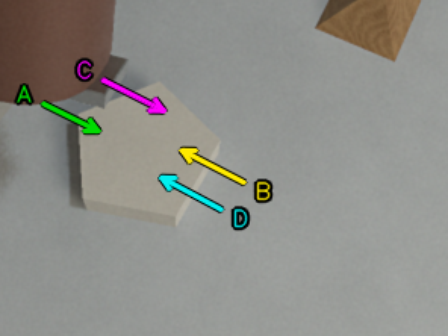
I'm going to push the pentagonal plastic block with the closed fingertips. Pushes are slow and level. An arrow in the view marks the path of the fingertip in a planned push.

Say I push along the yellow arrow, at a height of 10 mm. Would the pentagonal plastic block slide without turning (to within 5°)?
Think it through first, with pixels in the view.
The push goes from (243, 182) to (182, 150).
In the view, it goes mostly left.
The center of mass is at (144, 155).
The push's line passes above the center of mass.
Pushing left, above the center of mass, turns it counterclockwise.
Answer: No.
